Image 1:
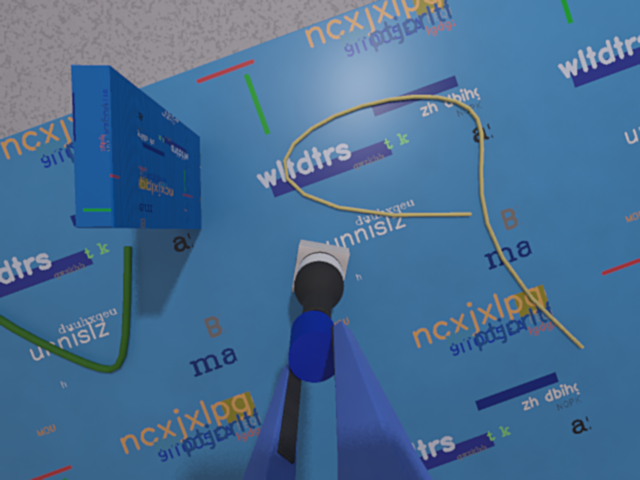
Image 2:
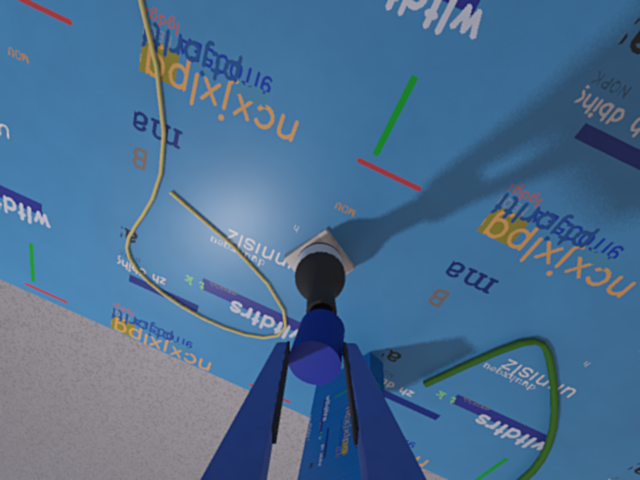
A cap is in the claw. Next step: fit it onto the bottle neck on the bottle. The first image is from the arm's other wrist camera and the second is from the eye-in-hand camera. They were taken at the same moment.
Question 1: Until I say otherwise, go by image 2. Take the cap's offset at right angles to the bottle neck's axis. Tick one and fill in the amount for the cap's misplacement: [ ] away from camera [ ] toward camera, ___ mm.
Away from camera, 1.3 mm
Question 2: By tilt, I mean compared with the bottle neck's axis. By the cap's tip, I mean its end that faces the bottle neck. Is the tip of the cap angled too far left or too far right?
Too far right
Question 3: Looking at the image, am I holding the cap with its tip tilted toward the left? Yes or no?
No
